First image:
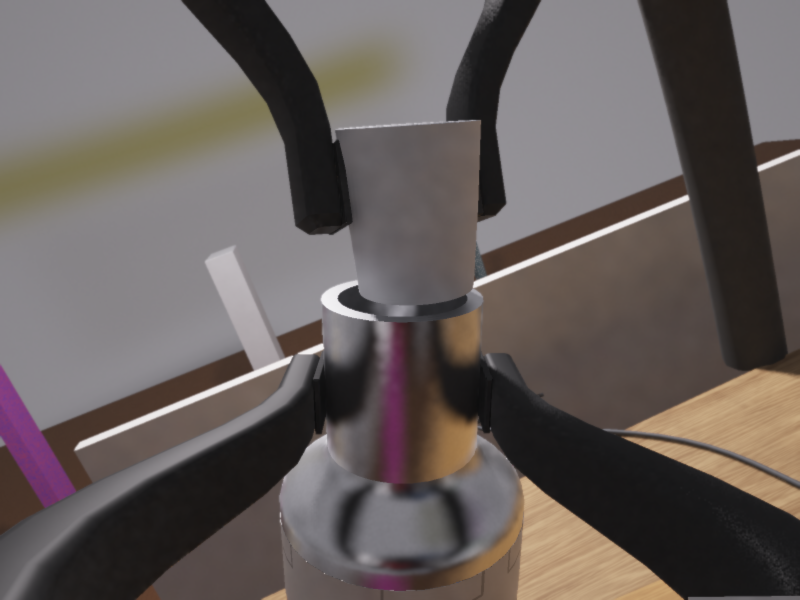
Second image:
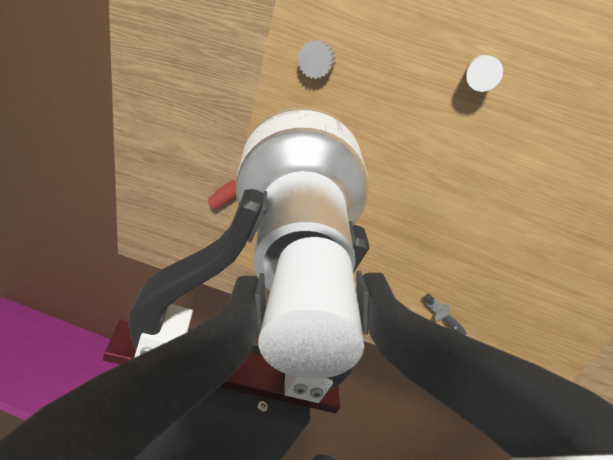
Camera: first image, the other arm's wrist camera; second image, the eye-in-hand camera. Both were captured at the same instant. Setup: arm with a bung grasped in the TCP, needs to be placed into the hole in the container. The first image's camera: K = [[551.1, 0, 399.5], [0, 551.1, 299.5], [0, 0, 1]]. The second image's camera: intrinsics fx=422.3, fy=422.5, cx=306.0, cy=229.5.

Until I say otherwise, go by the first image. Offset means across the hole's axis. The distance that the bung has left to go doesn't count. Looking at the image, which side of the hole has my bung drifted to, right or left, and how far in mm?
Right, 3 mm
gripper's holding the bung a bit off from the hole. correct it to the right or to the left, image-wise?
to the left
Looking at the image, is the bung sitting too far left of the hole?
No
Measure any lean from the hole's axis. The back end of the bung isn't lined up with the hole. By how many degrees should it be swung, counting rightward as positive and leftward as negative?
+3.5°
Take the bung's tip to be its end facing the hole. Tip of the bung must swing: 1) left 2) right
1
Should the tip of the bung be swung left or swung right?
It should be swung left.
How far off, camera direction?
1 mm too far from the camera.
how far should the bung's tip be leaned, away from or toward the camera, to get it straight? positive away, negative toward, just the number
-1.8°
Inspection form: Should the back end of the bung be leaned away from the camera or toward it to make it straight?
The back end should be leaned 1.8° away from the camera.
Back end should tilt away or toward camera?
away
